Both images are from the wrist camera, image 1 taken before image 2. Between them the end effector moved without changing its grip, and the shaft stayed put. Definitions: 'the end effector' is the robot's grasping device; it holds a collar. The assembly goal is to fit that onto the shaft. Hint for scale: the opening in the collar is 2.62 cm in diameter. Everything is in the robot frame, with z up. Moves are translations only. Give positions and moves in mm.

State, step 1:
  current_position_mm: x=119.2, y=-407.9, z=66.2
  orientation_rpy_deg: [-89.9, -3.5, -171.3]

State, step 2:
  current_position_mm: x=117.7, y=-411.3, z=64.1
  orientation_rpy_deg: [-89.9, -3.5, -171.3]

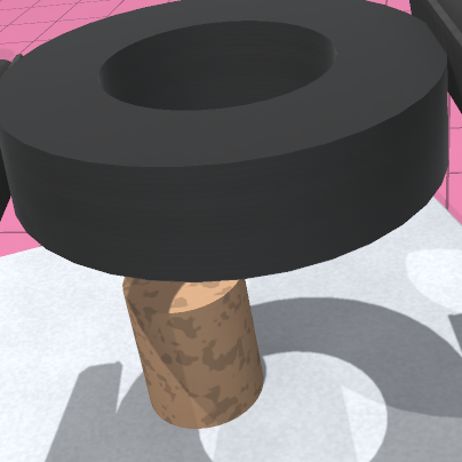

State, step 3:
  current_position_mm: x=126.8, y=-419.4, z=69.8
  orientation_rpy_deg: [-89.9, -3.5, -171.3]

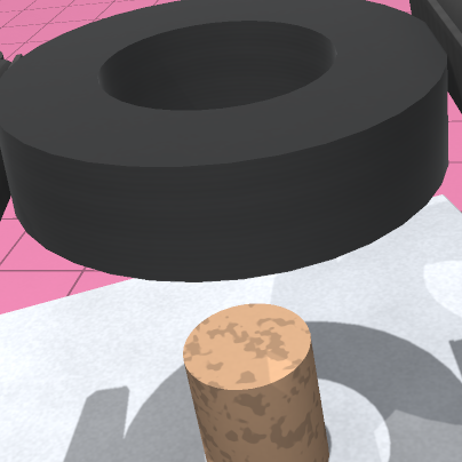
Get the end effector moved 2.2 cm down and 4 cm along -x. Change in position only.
x=-40.0, y=0.0, z=-22.0
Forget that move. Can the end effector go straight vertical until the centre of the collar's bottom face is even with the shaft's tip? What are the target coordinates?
x=126.8, y=-419.4, z=41.0
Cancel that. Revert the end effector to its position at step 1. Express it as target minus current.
x=-7.6, y=11.5, z=-3.6
